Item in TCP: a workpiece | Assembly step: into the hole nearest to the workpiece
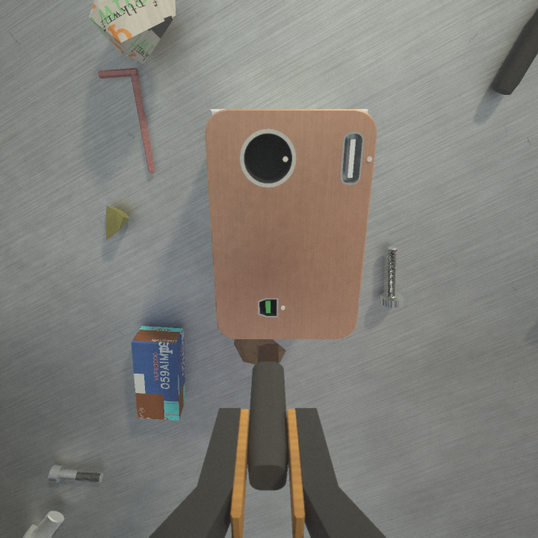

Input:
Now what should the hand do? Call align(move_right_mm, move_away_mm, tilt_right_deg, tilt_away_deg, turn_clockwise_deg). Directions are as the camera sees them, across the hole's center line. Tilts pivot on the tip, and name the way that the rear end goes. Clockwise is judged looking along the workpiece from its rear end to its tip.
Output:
align(-0.1, -0.1, 0, 0, 0)
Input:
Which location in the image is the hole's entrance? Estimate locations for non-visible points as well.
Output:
(268, 307)
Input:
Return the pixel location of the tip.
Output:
(268, 352)
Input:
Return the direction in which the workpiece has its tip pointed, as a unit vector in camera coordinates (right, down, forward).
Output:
[0.00, -0.38, 0.92]
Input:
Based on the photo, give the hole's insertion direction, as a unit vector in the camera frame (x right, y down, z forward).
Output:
[0.00, -0.38, 0.92]
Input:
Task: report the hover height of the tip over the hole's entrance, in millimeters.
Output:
35 mm
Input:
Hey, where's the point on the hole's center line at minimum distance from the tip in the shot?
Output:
(267, 352)
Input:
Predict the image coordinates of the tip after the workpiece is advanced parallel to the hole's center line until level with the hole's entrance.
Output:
(268, 307)
